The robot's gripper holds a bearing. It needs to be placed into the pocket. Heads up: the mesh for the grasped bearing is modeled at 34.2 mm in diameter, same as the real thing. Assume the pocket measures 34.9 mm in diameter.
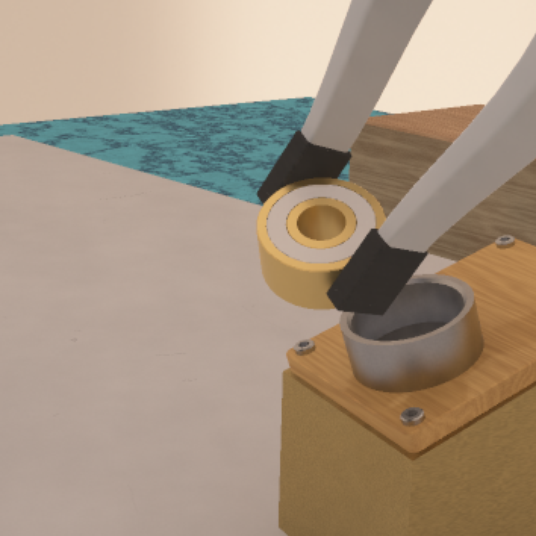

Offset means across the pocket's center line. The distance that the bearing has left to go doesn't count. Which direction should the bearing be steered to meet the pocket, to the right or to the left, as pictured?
It should be steered to the right.

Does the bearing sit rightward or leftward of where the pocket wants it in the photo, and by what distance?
Leftward, 19.7 mm

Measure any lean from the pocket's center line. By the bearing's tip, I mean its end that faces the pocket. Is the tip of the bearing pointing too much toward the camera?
No

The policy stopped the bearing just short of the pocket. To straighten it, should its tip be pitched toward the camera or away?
Its tip should be pitched toward the camera.

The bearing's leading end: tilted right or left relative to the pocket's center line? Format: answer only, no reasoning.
Left

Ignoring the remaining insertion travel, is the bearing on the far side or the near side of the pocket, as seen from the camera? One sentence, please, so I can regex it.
It is on the near side.

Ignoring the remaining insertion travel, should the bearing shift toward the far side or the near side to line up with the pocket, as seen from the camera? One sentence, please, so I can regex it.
It should shift toward the far side.

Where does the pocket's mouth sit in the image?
(406, 308)

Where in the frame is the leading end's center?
(323, 261)

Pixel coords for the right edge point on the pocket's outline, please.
(461, 293)

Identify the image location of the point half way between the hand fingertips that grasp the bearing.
(318, 253)

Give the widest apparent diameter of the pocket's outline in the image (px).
115 px

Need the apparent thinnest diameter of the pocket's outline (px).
54 px

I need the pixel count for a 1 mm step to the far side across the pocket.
1.6

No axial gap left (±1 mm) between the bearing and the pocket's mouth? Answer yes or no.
No

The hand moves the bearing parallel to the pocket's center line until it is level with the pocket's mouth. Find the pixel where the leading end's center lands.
(349, 355)

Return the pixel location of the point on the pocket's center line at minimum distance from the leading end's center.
(384, 217)
